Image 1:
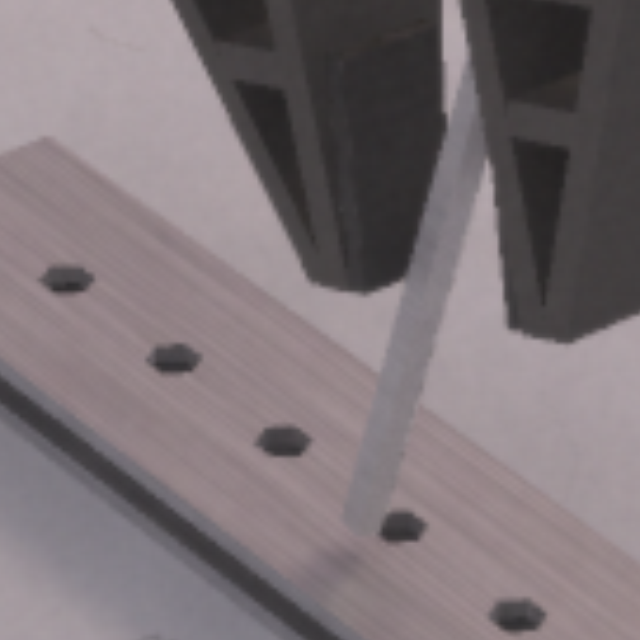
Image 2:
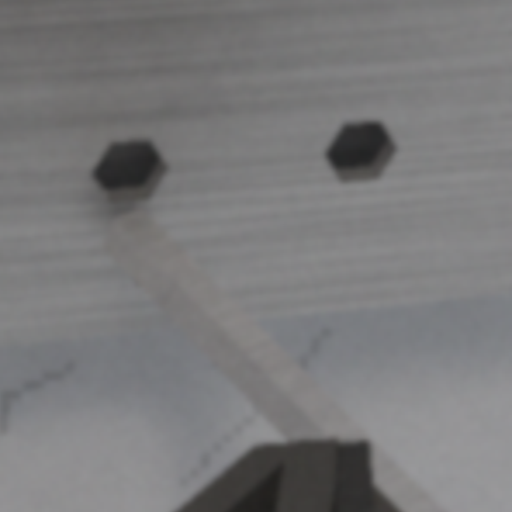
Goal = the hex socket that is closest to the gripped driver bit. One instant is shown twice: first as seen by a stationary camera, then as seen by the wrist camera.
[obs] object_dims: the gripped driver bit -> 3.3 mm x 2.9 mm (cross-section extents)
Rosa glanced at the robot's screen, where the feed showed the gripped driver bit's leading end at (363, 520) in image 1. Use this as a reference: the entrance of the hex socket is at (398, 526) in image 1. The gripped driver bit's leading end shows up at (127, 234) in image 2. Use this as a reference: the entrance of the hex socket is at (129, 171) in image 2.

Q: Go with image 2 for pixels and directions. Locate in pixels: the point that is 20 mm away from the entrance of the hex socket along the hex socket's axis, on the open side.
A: (201, 363)
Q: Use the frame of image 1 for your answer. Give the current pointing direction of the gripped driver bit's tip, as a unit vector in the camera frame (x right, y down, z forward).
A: [-0.19, 0.56, 0.81]
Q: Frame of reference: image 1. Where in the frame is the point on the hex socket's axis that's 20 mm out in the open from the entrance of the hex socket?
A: (407, 285)
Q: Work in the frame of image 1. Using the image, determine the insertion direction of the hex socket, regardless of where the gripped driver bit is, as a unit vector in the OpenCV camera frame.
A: [-0.04, 0.78, 0.62]
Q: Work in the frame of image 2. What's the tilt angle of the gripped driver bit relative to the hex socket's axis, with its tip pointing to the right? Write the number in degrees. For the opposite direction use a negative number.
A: -16
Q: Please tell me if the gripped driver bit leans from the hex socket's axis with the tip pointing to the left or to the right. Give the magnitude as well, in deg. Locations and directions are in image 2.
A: 16 deg left
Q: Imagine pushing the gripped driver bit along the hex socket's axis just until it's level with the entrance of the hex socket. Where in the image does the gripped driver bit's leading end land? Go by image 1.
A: (362, 539)
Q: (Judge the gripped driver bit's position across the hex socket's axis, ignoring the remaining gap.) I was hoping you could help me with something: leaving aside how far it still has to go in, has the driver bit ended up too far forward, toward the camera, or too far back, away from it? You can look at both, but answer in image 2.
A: back
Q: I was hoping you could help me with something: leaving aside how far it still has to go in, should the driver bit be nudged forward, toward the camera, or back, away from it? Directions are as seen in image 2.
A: forward
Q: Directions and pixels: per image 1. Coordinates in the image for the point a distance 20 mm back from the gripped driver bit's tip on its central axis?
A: (413, 339)
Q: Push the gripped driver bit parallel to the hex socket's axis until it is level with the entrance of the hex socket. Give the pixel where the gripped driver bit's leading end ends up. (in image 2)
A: (122, 220)
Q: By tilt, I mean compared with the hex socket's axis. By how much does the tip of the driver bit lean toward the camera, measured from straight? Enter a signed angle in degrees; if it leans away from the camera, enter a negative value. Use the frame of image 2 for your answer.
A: 10°
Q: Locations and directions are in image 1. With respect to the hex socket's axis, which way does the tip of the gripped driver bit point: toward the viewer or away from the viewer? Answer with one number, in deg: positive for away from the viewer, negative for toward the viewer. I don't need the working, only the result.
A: 17
